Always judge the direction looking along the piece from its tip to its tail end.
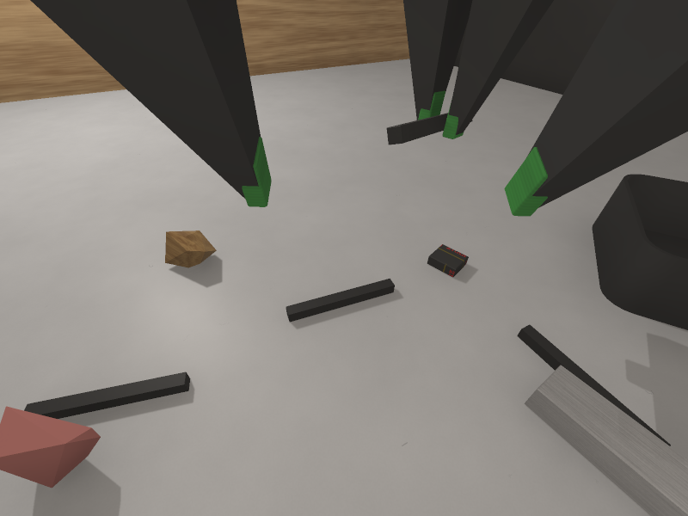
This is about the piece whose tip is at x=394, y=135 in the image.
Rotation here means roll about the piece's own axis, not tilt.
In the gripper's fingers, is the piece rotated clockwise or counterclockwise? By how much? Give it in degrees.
counterclockwise, 20°
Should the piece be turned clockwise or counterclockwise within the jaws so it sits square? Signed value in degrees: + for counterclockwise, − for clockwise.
-20
